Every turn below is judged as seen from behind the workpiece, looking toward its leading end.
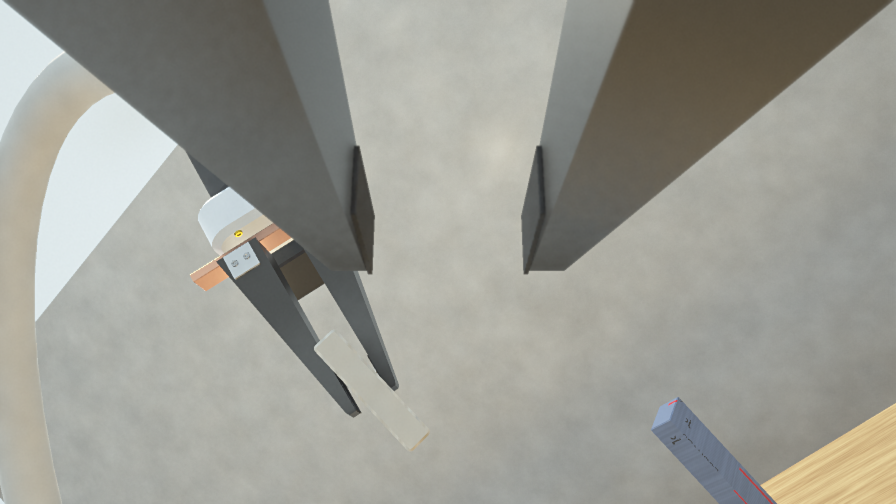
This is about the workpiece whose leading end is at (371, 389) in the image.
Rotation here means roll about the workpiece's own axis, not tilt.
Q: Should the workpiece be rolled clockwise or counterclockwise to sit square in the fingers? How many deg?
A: Counterclockwise, 11°
